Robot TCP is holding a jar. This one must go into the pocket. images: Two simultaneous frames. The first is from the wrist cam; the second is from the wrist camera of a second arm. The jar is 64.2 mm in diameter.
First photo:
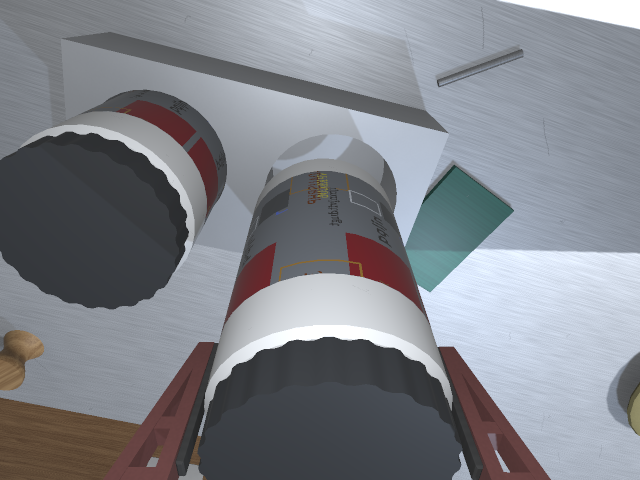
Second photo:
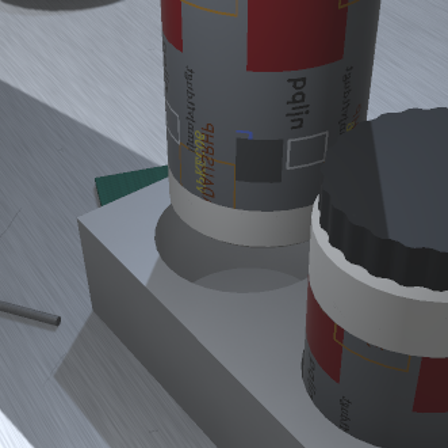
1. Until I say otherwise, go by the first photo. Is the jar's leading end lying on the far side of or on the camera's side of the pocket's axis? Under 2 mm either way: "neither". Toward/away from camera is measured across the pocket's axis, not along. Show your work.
The first photo: leading end at (323, 221), pocket at (330, 200)
The second photo: leading end at (262, 194), pocket at (246, 230)
Let g be the gap along the axis, d the offset away from the first photo's camera, and s the offset to the right in the first photo
s ≈ -4.0 mm
In the first photo it looks 9.9 mm out along the axis: 0.41 g + 0.91 d + 0.02 s = 9.9
In the second photo it looks 12.3 mm out along the axis: 0.78 g + 0.49 d + 0.38 s = 12.3
Solving: g = 15.1 mm, d = 4.2 mm
Answer: far side
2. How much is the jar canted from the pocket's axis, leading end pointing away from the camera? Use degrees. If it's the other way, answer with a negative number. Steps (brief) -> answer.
If it were straight, the jar would be seen about 27° from end-on
It's seen about 30° from end-on
Its rear end leans 30 - 27 = 3° away from the camera, so its leading end points towards the camera
Answer: -3
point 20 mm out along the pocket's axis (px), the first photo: (331, 218)
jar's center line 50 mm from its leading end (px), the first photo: (324, 289)
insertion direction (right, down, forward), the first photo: [-0.01, -0.49, 0.87]
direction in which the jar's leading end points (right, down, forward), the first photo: [-0.01, -0.53, 0.85]
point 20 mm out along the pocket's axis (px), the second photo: (245, 184)
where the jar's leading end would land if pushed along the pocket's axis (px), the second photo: (262, 229)
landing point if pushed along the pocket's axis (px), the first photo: (322, 208)
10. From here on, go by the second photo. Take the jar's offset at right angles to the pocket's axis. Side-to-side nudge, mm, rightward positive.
-5.7 mm
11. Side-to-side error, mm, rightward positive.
5.7 mm
